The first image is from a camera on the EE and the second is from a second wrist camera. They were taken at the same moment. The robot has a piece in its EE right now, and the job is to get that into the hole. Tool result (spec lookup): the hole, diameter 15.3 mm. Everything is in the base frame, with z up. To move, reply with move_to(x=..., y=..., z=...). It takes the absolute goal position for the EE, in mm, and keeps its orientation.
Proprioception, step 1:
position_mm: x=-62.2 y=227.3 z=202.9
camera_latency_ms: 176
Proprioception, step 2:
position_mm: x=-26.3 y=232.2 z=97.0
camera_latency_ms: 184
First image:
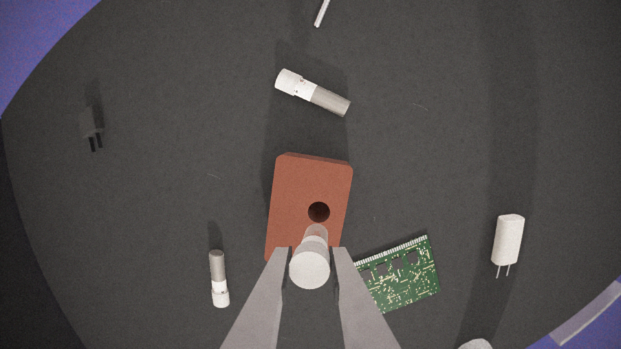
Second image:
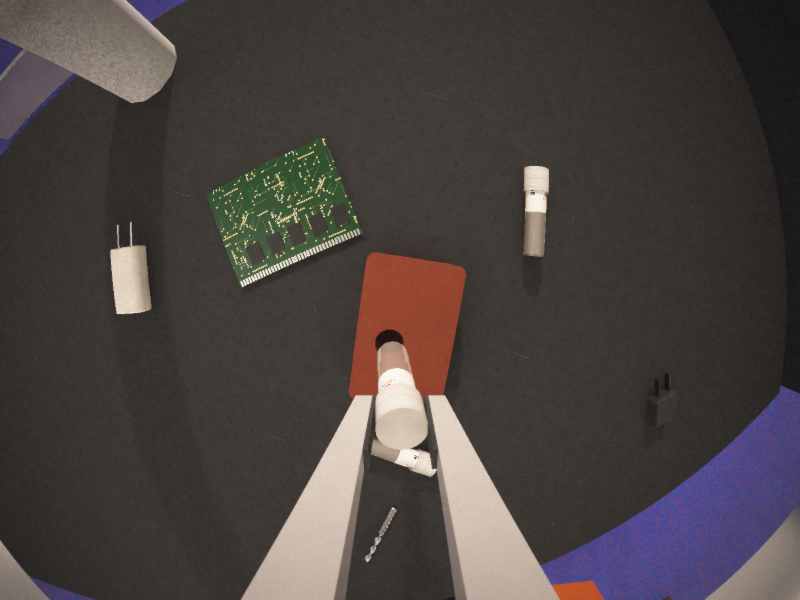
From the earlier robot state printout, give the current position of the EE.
x=-26.3 y=232.2 z=97.0
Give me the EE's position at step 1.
x=-62.2 y=227.3 z=202.9
